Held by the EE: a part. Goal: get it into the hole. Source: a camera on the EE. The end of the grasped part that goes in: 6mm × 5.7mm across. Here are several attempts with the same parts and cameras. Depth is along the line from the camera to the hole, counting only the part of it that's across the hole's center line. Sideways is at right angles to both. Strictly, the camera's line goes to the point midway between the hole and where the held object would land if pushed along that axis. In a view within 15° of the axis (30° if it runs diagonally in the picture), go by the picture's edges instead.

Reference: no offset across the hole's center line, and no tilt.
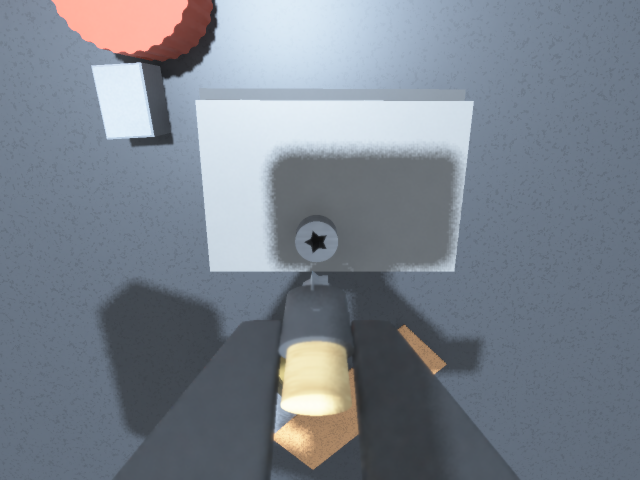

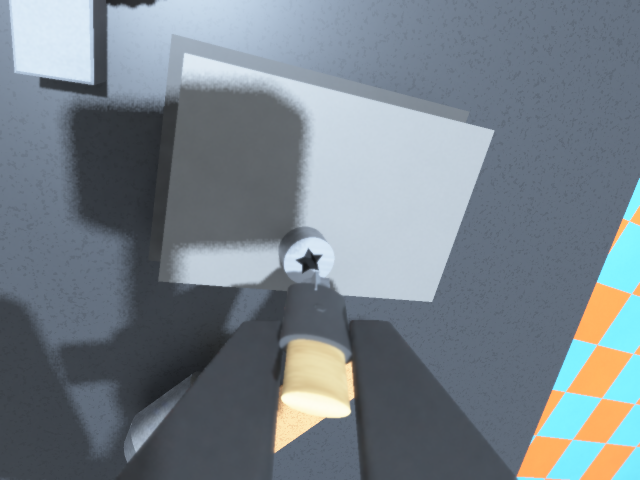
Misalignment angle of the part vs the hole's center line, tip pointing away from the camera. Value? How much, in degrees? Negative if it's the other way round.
+11.2

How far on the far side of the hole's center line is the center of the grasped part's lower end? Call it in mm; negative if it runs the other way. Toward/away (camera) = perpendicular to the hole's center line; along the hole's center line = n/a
+1.6

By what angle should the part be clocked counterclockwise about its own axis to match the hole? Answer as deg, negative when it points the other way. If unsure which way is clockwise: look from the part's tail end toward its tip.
+2.8

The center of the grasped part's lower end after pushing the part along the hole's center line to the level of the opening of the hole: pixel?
(308, 268)

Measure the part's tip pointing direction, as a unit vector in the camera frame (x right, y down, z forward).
[-0.01, -0.32, 0.95]

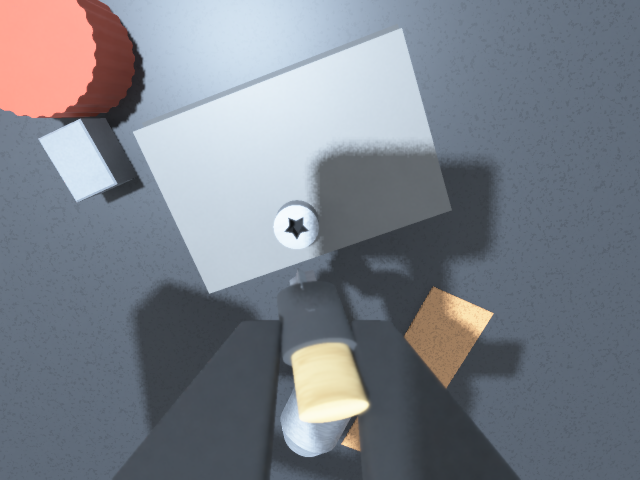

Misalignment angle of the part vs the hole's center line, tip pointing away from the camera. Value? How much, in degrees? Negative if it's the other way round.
-4.5

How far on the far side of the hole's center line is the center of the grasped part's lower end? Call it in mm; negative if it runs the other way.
+5.2

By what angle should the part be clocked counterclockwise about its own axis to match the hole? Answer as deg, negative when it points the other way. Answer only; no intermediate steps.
+13.3

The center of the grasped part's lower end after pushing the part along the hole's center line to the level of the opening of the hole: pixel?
(305, 246)

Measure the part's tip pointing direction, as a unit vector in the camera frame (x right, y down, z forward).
[-0.14, -0.37, 0.92]

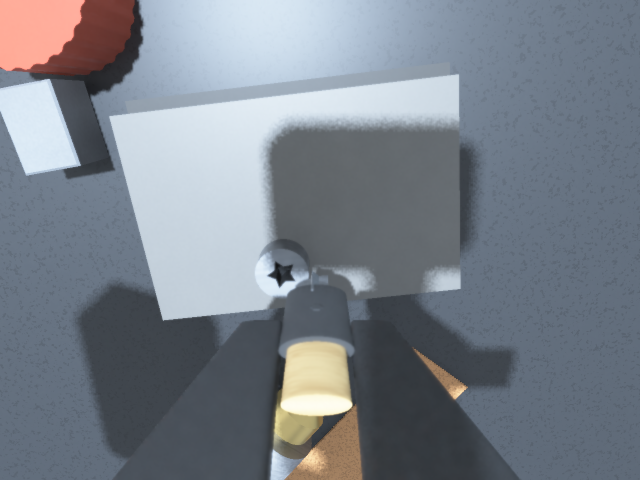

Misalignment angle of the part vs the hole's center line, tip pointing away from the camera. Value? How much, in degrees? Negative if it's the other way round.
0.0

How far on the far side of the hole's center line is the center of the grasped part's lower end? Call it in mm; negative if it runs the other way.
0.0

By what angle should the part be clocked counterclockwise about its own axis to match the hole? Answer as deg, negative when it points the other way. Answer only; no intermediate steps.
+6.7

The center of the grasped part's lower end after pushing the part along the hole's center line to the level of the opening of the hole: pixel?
(316, 277)

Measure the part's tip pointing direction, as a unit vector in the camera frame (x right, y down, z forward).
[-0.01, -0.32, 0.95]

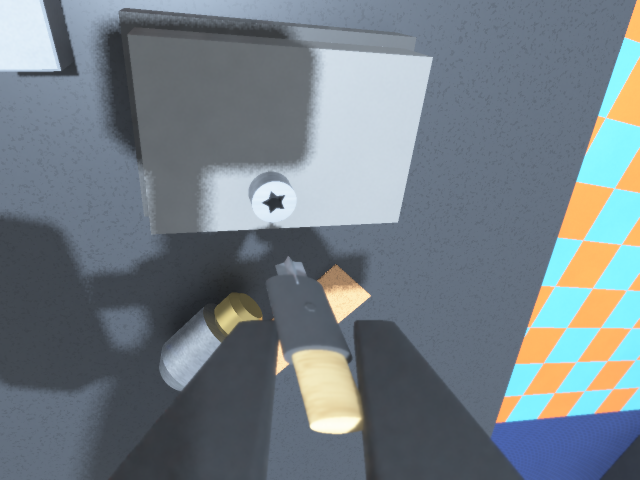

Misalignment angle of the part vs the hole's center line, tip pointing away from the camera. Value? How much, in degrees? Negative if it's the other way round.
+0.5

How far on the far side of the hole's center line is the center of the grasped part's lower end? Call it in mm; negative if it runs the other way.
+1.0

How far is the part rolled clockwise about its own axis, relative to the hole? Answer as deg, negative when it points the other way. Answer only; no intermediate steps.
+14.0

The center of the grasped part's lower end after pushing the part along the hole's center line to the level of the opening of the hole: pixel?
(266, 208)

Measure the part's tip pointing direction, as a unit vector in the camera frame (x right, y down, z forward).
[-0.25, -0.51, 0.83]

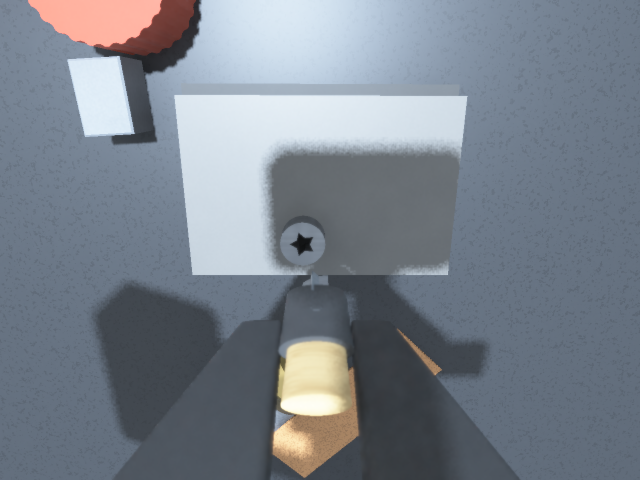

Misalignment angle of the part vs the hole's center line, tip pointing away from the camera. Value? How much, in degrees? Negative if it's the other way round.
0.0

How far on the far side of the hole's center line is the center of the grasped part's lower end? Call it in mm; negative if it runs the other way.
+1.1

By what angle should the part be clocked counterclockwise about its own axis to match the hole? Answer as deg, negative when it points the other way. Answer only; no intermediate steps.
0.0

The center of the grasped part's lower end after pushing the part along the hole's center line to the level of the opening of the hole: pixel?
(316, 248)

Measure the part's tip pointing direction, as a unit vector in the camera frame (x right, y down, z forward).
[-0.01, -0.32, 0.95]

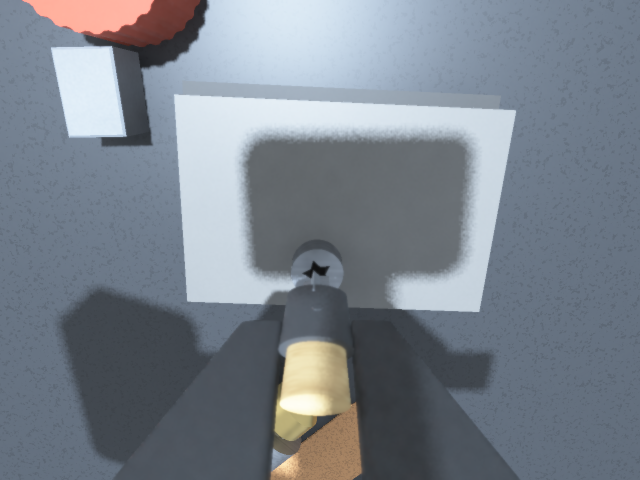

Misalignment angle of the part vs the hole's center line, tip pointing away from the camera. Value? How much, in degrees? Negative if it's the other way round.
0.0

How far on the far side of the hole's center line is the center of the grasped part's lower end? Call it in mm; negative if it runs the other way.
0.0

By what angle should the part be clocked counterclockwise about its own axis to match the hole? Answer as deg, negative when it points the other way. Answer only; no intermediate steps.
0.0

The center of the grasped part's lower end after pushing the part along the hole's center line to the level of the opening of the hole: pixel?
(317, 273)

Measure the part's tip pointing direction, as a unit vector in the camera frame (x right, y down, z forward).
[0.00, -0.32, 0.95]
